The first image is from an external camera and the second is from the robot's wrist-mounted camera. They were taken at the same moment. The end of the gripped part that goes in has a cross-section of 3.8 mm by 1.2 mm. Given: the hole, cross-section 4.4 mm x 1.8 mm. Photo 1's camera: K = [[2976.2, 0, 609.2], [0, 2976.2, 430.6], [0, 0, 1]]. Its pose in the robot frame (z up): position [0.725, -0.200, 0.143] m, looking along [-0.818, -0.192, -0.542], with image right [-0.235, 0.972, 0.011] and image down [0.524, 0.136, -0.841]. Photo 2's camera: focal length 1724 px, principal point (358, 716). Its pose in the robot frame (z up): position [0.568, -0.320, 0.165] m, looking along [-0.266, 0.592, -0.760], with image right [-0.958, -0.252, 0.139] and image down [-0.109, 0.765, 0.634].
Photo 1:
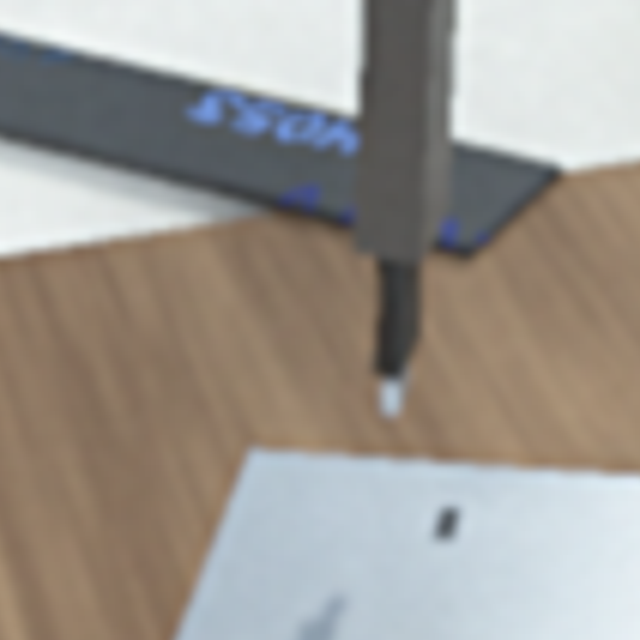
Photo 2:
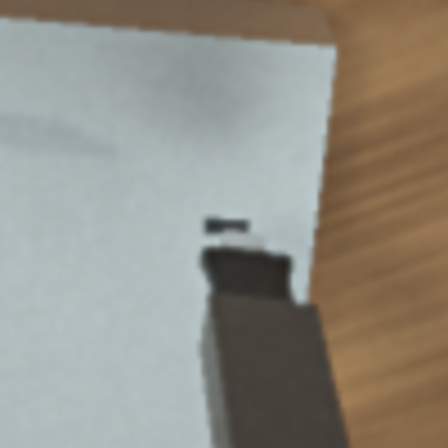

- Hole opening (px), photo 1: (447, 523)
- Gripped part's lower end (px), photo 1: (395, 403)
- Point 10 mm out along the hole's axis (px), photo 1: (444, 415)
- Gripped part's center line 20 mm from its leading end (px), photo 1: (403, 171)
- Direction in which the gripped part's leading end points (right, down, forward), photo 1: [-0.07, 0.84, 0.54]
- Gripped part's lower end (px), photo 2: (241, 237)
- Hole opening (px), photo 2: (226, 227)
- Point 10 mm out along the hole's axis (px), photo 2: (235, 274)
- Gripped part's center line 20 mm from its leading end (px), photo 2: (263, 358)
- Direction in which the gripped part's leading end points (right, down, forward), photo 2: [-0.13, -0.68, 0.72]
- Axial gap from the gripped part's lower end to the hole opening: 10.7 mm
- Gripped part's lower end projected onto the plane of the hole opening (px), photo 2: (231, 188)
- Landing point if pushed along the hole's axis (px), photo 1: (399, 519)
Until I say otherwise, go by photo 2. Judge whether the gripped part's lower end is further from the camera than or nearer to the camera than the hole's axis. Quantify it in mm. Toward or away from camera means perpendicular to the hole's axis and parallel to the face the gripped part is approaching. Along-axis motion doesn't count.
3.6 mm nearer
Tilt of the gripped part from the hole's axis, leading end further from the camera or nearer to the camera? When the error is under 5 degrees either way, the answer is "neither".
neither
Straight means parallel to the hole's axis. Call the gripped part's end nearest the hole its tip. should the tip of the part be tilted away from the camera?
yes
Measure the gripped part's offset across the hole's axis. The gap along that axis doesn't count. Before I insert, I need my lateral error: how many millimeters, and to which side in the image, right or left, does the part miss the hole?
1.2 mm, right
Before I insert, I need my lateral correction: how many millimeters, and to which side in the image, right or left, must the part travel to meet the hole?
1.2 mm, left
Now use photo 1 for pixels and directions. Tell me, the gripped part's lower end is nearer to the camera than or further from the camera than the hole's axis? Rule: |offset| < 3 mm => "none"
none
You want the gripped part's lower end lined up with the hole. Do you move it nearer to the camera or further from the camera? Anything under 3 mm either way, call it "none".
none
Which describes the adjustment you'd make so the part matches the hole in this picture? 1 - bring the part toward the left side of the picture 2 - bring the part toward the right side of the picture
2
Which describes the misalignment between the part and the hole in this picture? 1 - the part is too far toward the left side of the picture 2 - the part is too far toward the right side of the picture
1
